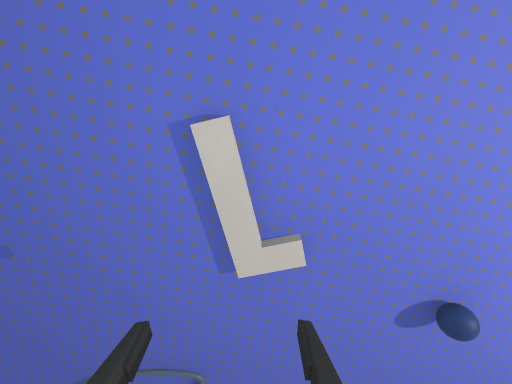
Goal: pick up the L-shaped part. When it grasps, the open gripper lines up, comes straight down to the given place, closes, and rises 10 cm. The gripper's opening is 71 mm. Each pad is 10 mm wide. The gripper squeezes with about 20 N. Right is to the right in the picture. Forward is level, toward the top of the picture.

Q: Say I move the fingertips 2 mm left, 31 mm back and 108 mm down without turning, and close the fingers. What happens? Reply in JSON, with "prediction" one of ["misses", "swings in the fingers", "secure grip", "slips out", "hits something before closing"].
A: {"prediction": "hits something before closing"}
